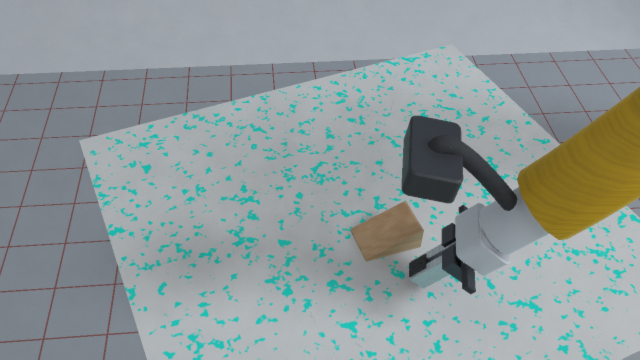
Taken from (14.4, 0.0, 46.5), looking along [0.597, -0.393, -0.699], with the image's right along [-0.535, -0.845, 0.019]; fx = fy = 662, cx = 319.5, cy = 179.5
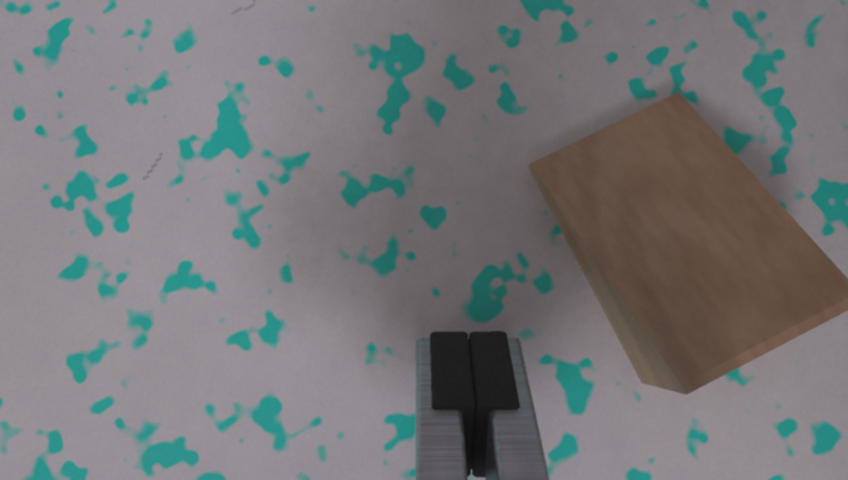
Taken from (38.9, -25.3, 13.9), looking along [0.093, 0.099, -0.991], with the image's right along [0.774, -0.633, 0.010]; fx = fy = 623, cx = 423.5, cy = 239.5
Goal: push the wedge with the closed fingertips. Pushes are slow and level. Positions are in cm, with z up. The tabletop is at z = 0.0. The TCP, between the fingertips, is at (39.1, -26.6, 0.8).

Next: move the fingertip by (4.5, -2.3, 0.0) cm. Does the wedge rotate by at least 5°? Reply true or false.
true
